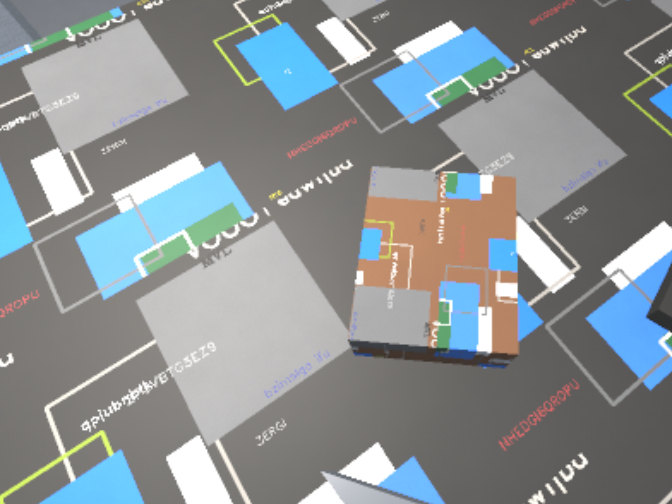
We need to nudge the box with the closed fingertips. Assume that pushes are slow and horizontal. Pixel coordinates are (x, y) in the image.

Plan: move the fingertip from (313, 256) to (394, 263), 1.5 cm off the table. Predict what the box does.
It slides along with almost no turn.
